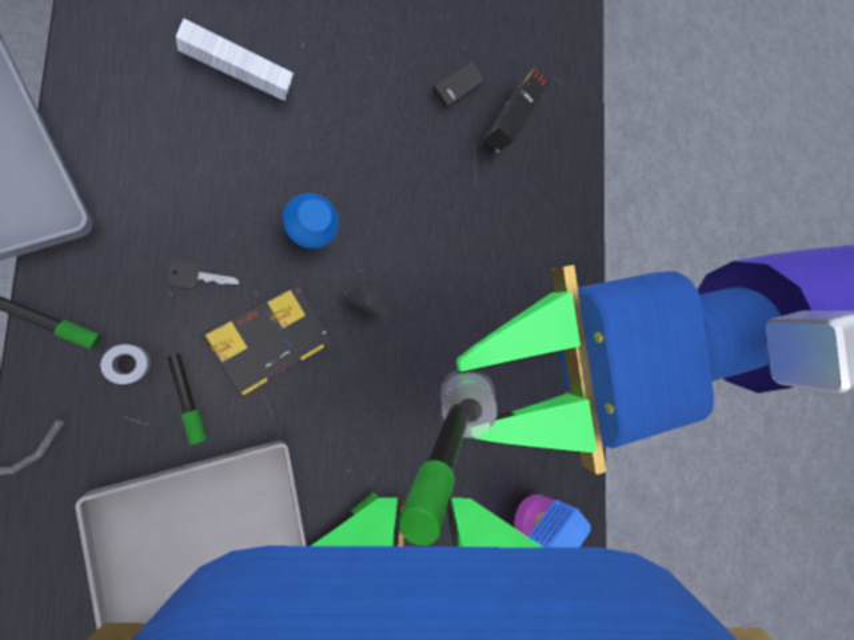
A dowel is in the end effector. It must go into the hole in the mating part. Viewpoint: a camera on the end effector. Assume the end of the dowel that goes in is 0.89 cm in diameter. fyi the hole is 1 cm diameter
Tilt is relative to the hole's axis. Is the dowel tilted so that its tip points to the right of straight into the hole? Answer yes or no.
yes
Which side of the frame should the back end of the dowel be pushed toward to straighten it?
Right
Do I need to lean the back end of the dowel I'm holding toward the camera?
Yes.
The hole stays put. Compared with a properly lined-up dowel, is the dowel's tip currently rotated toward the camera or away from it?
The tip is rotated 9° toward the camera.
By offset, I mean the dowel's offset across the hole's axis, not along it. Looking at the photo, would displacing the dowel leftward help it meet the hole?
No
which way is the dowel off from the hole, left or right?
left
